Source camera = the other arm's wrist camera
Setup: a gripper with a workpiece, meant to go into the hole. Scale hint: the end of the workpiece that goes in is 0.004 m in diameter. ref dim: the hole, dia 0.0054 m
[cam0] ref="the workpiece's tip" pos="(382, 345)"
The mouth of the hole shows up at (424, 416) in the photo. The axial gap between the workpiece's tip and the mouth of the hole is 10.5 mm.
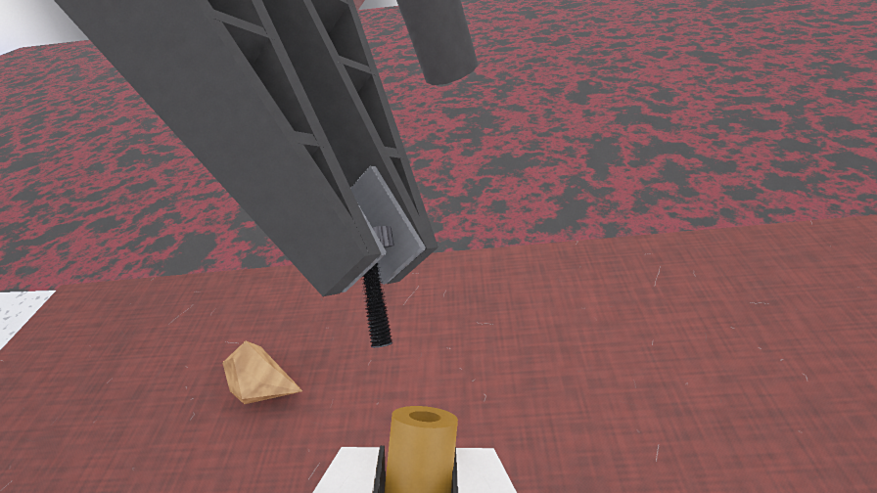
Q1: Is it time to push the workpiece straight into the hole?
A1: No. Swing the workpiece's rear end 15 deg to the right, pivoting on its tip. Move the workpiece 8.5 mm to the right and 3.3 mm nearer to the camera. Then push it straight in.
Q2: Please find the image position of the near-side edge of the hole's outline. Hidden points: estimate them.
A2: (425, 421)
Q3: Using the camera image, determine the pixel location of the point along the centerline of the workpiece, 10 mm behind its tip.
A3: (373, 288)
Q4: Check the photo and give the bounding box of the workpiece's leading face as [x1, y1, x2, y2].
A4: [370, 342, 393, 348]
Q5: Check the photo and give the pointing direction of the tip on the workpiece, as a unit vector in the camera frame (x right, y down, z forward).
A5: [0.16, 0.99, -0.03]
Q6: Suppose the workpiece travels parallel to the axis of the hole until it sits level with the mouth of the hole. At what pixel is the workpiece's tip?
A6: (376, 406)
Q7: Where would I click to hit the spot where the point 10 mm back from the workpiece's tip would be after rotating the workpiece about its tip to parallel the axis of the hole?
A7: (387, 288)
